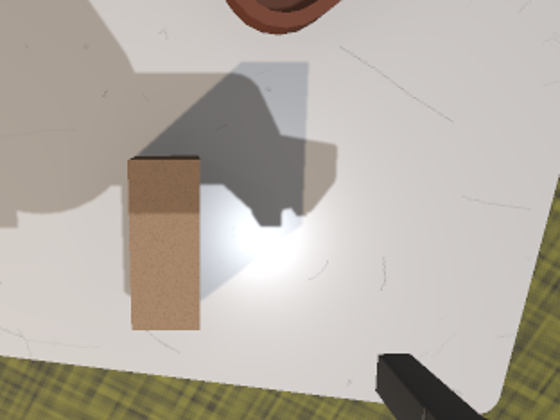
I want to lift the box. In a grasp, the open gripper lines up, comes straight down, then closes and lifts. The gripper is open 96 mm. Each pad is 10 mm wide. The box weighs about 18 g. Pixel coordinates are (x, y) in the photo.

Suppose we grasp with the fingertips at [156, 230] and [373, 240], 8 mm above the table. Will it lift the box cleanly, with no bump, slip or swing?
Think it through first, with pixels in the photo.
Way in: a finger hits the box at [150, 255].
Answer: No.
